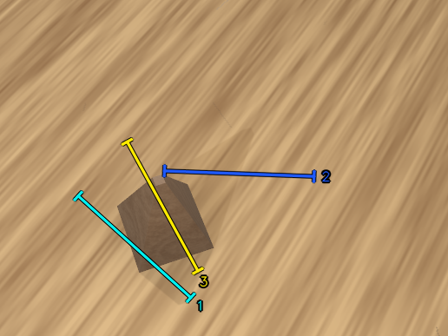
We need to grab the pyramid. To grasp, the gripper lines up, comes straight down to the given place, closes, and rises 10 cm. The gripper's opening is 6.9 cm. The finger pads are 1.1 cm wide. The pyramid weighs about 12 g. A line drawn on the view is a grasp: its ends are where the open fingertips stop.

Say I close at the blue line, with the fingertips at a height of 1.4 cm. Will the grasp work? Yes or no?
No
